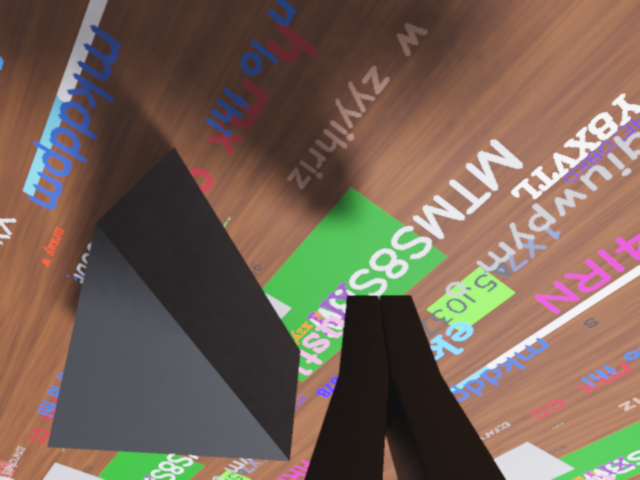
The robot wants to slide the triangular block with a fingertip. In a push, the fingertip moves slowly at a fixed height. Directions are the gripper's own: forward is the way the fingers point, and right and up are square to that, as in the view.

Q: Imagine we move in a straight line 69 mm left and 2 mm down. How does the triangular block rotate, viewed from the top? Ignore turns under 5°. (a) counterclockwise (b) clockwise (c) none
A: a
